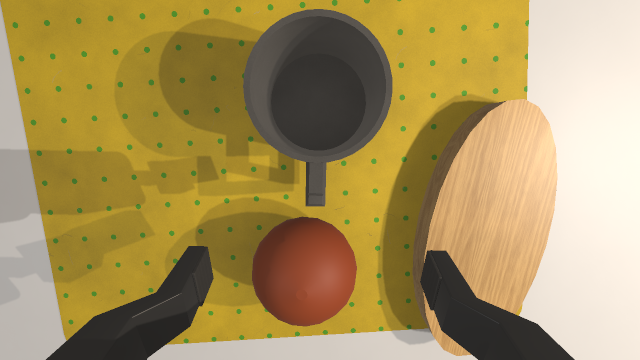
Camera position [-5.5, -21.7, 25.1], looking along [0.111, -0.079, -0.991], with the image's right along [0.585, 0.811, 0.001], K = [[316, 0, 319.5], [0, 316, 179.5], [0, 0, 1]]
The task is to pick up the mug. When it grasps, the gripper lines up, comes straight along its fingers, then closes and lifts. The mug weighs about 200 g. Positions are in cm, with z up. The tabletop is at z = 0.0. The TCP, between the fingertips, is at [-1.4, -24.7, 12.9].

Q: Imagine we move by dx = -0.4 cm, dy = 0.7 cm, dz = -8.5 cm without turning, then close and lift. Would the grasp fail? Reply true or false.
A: false
